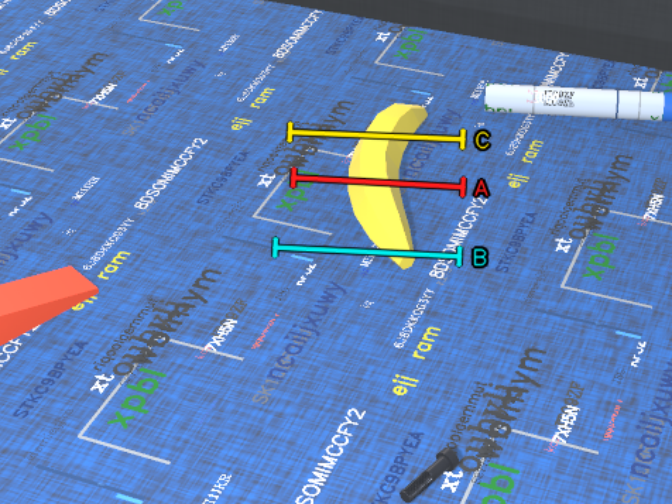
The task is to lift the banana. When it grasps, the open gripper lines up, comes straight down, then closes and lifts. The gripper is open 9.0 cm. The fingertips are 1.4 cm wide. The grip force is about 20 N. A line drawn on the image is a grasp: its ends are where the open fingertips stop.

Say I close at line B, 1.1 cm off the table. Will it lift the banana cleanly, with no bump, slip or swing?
No
